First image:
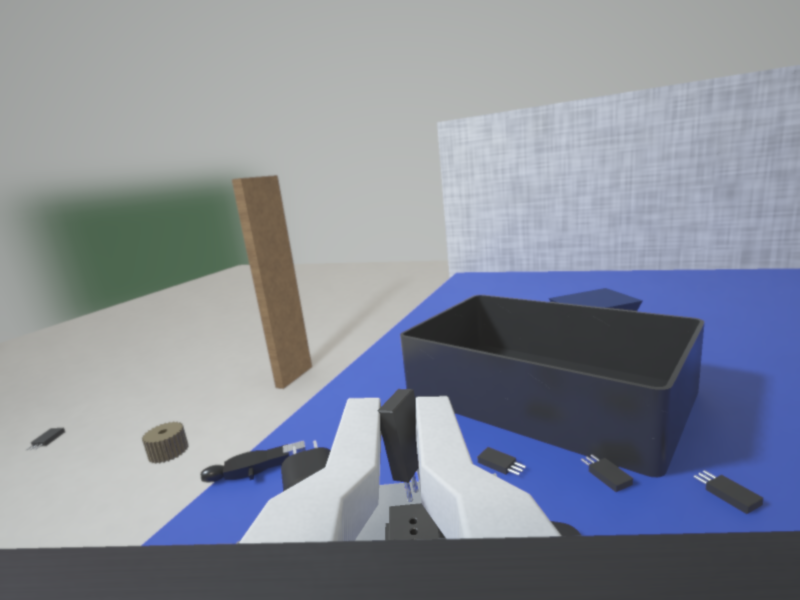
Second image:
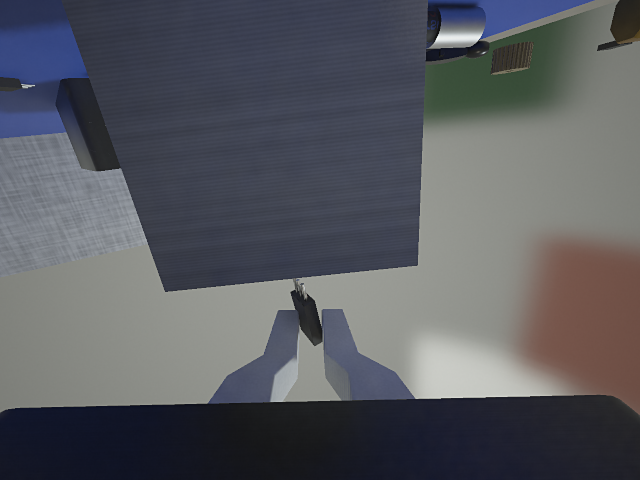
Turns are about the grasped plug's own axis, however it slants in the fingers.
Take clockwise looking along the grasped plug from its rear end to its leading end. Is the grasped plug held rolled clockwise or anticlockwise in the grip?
clockwise
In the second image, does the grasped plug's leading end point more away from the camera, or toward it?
toward
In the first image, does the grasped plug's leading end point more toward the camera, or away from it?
away
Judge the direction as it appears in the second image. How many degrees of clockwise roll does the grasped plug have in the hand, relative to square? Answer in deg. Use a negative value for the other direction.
-27
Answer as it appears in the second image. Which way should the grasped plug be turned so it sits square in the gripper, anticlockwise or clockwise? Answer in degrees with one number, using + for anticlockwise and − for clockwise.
-27
